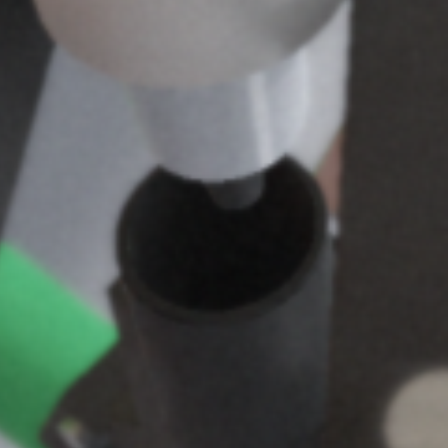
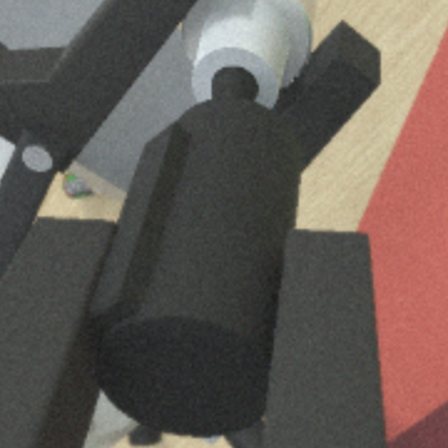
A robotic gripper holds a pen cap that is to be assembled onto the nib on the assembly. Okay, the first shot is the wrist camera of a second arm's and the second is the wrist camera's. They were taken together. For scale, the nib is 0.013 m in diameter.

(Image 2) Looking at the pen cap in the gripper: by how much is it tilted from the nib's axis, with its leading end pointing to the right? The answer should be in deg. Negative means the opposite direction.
0
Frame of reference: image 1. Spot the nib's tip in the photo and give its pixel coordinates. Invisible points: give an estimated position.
(236, 186)
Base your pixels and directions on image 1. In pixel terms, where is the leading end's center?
(222, 225)
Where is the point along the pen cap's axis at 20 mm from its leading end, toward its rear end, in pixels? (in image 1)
(246, 351)
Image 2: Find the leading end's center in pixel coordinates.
(235, 156)
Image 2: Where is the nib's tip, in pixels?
(226, 124)
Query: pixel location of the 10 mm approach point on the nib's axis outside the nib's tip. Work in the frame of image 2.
(215, 169)
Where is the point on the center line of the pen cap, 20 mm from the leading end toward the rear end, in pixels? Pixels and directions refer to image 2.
(212, 262)
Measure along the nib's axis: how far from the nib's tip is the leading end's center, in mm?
6 mm
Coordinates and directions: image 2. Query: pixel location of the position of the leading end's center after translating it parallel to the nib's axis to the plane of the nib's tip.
(241, 127)
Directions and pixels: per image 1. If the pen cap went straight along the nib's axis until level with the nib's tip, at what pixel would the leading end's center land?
(212, 176)
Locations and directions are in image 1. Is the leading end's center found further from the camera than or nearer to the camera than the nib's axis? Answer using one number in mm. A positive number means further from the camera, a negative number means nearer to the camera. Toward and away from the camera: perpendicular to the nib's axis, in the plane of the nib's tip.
1
